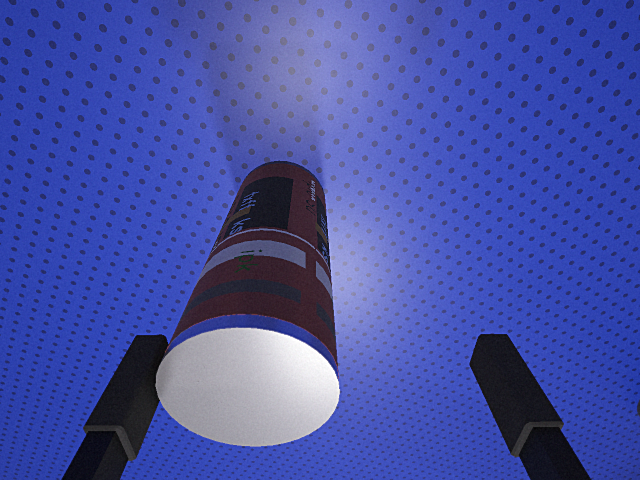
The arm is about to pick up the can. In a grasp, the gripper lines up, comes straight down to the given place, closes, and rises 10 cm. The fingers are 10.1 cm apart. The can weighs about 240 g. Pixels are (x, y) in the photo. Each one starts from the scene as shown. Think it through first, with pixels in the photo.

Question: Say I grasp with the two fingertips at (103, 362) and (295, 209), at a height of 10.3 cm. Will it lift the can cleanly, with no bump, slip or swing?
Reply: Way in: clear.
The fingers overlap it by 3.1 cm from their tips.
They meet a corner or a slope.
That's too steep for friction to hold.
Answer: No.

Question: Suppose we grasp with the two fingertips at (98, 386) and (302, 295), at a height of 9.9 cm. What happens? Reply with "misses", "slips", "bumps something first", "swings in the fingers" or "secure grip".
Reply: Way in: a finger hits the can at (288, 358).
Answer: bumps something first
